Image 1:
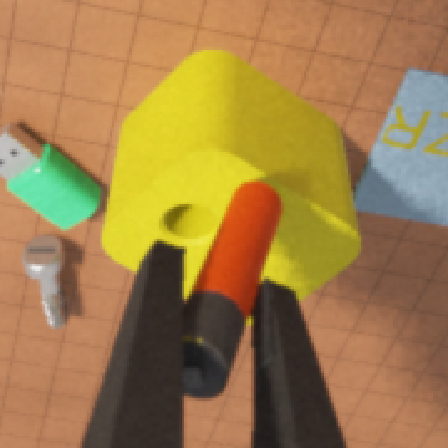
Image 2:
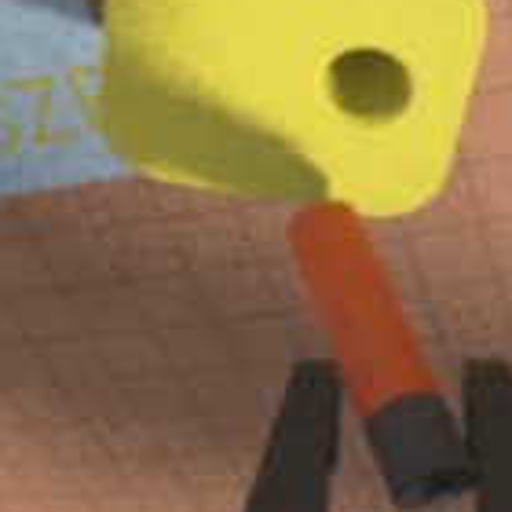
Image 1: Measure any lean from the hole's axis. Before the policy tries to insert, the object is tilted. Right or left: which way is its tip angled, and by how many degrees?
Right, 14 degrees
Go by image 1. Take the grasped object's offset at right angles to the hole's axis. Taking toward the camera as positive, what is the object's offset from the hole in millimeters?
14 mm
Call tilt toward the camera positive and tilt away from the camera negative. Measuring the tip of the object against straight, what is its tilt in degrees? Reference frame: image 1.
-16°
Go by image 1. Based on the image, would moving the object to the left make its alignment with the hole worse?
No
